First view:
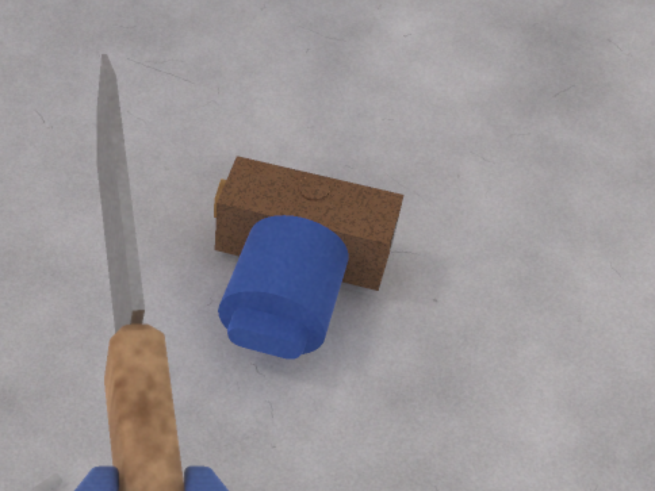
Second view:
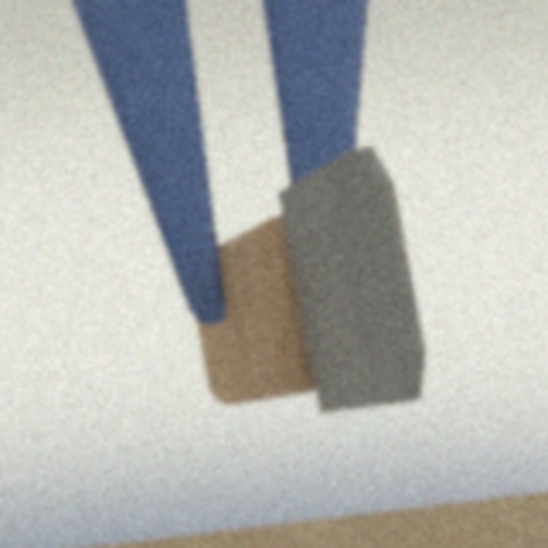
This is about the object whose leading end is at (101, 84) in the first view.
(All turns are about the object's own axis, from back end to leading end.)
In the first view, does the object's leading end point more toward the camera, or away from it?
Away

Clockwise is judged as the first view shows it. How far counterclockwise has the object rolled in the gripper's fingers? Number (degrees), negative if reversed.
-6

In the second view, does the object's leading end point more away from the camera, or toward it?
Toward
